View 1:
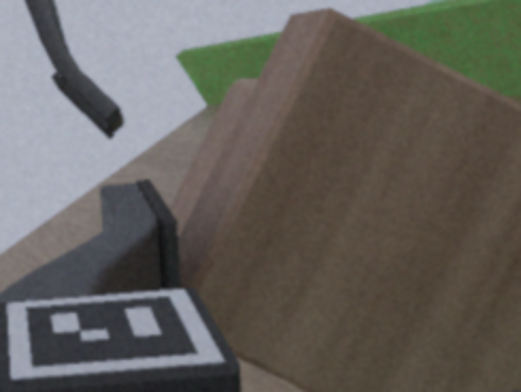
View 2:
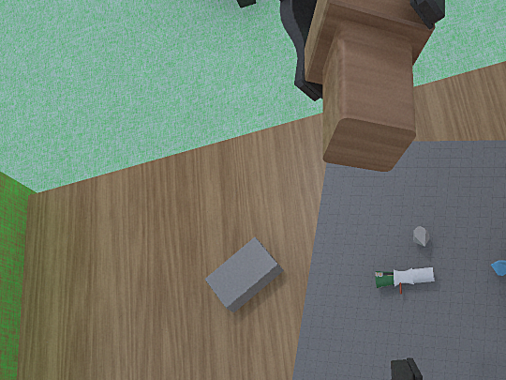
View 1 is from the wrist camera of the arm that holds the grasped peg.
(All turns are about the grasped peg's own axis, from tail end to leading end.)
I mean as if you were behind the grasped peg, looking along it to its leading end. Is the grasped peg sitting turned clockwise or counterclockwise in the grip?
Clockwise

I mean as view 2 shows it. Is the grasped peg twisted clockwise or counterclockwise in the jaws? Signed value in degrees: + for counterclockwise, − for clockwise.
31

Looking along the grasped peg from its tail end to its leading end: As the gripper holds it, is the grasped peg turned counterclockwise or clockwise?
Clockwise
